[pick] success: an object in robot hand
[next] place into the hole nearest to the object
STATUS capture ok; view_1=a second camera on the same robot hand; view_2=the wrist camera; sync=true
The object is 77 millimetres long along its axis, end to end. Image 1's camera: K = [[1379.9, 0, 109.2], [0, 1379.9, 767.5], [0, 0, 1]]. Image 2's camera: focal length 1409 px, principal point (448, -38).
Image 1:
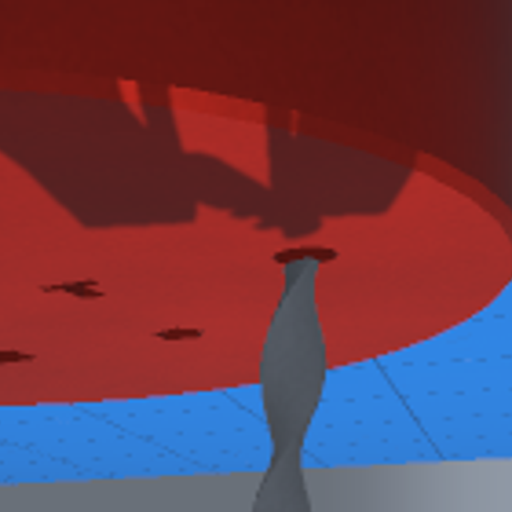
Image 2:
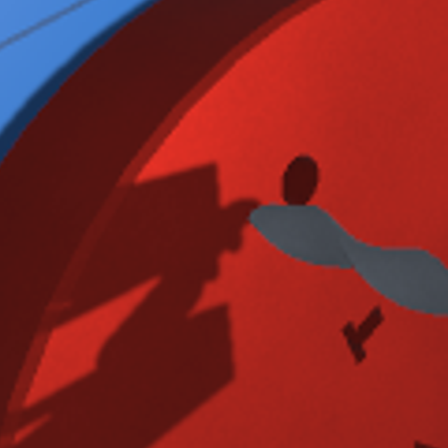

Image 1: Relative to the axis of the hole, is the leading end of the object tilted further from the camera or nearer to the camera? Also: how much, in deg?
0°
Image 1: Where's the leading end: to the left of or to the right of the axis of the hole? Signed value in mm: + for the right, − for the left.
-0.4
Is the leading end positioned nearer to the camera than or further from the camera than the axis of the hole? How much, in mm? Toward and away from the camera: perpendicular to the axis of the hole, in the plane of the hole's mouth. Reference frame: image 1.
nearer, 8.8 mm
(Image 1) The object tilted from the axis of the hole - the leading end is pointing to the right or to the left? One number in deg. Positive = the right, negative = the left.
5
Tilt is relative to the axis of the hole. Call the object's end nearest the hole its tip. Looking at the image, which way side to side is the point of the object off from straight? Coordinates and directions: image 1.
Right
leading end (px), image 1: (301, 266)
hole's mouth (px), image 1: (305, 256)
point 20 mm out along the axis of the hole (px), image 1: (305, 452)
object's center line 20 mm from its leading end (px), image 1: (285, 474)
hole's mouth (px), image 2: (300, 181)
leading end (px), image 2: (268, 215)
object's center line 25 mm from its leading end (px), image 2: (429, 284)
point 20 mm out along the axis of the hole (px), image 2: (422, 217)
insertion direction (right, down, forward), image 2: [-0.78, -0.12, 0.62]
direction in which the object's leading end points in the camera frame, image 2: [-0.78, -0.19, 0.60]
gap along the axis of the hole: 3.3 mm
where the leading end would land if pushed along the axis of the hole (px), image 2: (249, 209)
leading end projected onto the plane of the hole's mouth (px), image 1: (301, 232)
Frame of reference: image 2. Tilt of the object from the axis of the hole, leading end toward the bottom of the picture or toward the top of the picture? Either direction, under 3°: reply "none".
up
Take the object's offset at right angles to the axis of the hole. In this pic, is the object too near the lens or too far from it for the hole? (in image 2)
Too near
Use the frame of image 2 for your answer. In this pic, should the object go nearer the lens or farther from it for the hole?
Farther
